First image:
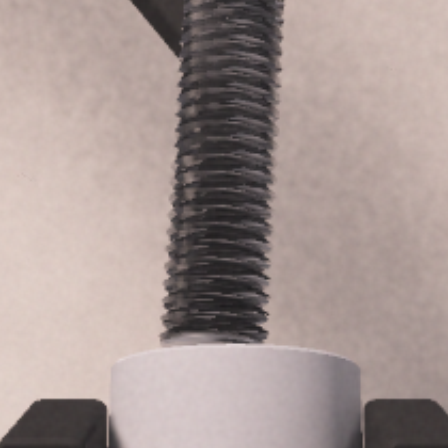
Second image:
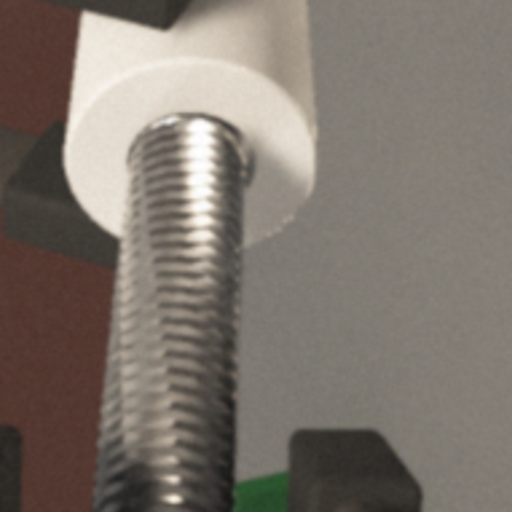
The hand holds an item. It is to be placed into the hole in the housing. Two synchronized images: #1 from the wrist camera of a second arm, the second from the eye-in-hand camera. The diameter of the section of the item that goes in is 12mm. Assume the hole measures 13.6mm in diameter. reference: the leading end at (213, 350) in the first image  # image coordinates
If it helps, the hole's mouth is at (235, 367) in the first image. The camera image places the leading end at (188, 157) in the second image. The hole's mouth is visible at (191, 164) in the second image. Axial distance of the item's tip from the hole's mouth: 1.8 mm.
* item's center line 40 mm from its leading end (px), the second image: (166, 474)
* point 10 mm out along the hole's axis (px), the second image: (190, 227)
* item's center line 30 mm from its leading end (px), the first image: (229, 87)
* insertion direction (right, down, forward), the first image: [0.00, 0.94, -0.33]
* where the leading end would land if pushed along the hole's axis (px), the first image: (213, 366)
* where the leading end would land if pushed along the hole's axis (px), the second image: (188, 146)
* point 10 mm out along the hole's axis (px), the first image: (235, 276)

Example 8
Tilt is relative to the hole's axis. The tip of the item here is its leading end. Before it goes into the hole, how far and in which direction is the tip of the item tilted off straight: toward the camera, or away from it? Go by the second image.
3° toward the camera

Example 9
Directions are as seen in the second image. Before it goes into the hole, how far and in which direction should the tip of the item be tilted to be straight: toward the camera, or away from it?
3° away from the camera
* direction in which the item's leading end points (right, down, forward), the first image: [-0.05, 0.95, -0.30]

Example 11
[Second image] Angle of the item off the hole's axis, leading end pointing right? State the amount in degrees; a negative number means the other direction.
+2
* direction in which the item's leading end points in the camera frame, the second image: [0.04, -0.66, 0.75]

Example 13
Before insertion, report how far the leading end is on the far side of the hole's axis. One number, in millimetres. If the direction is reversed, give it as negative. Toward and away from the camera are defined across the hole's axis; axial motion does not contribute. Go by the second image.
-2

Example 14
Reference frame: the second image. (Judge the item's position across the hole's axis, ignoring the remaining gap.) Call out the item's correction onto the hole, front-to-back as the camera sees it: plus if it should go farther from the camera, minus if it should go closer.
+2 mm

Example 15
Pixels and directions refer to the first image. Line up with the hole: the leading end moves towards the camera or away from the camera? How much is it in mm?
0 mm

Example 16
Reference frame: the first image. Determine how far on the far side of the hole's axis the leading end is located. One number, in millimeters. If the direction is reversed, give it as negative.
0
